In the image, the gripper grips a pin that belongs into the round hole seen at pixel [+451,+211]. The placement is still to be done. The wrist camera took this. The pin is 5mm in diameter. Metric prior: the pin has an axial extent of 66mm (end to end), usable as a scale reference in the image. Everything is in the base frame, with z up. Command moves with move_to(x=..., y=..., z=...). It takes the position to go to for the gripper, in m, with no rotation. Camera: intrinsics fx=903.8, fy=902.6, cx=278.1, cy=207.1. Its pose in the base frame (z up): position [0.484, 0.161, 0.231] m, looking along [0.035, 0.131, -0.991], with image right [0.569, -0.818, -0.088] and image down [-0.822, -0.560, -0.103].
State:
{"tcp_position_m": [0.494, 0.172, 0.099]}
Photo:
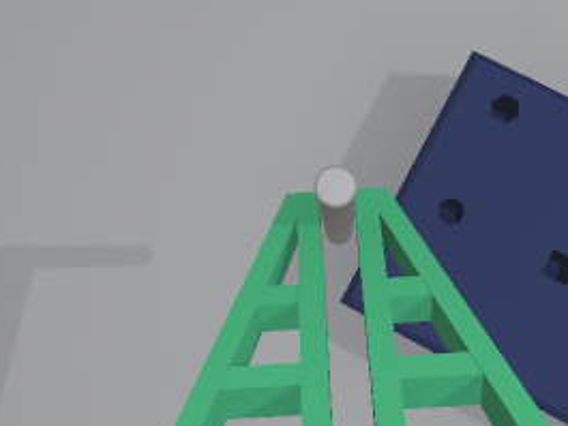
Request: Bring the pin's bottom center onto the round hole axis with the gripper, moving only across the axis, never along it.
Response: move_to(x=0.514, y=0.156, z=0.099)

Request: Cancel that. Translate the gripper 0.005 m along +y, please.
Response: move_to(x=0.494, y=0.177, z=0.099)
